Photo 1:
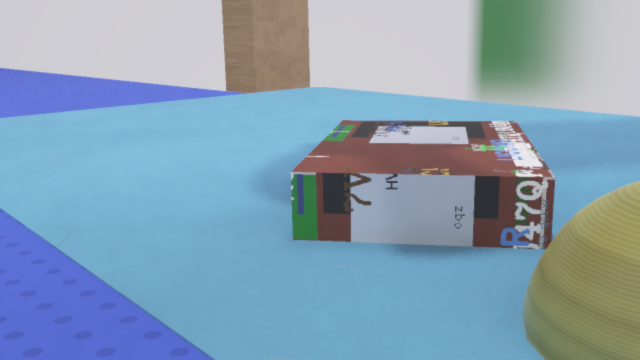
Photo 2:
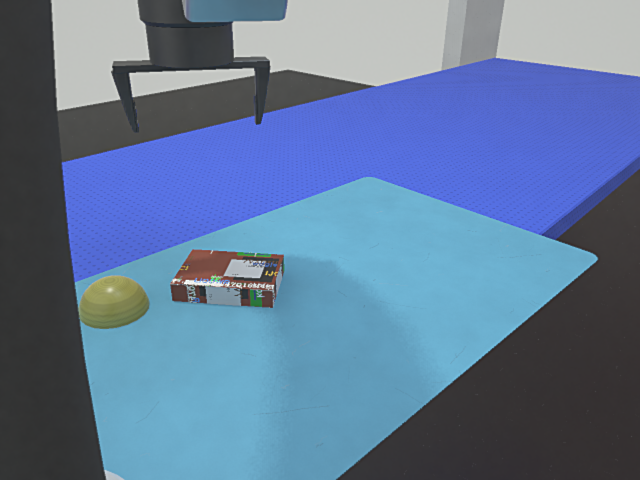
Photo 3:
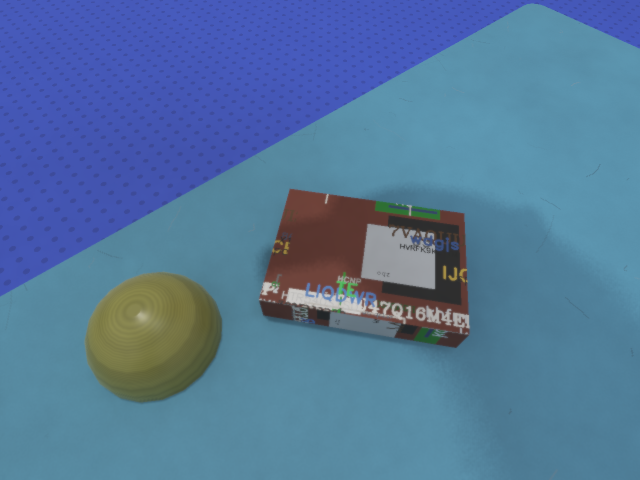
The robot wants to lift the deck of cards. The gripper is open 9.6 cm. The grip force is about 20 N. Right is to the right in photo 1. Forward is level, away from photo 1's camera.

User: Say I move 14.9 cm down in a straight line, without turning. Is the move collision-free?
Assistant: No.
